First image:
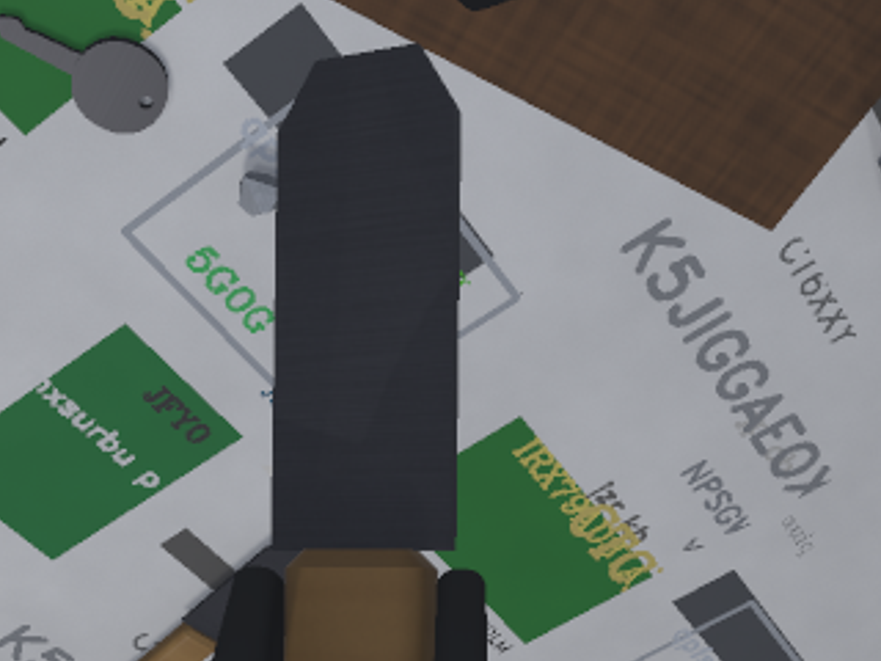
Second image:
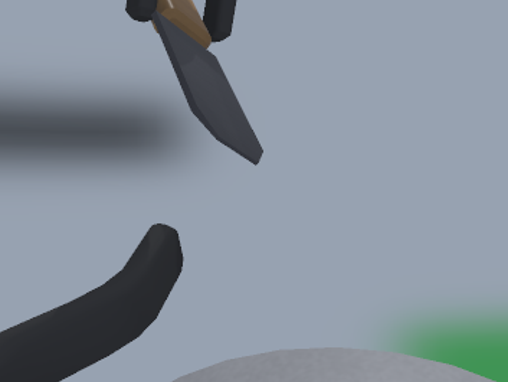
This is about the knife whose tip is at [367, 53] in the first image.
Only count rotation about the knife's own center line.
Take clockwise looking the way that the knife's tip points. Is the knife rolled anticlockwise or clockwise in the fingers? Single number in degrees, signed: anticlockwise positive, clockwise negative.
21.6
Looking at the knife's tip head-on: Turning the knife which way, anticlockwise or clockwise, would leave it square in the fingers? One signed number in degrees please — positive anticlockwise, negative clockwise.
21.6
